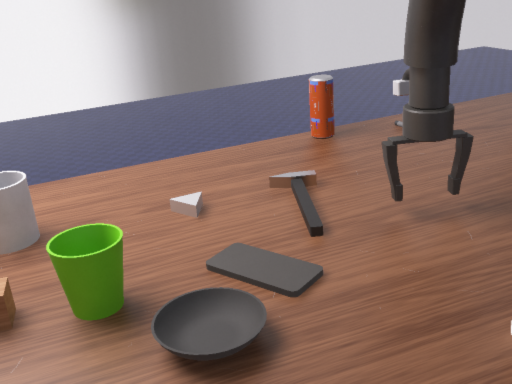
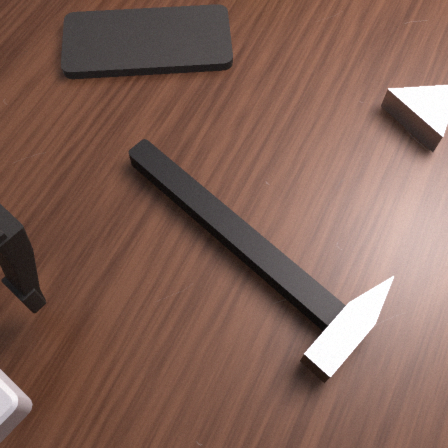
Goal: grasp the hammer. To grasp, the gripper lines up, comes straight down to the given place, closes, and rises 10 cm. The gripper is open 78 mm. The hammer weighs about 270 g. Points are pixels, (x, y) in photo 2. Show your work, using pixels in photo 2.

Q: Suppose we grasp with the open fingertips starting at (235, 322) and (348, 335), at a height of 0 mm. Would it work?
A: Way in: a finger hits the hammer at (371, 314).
Answer: No.
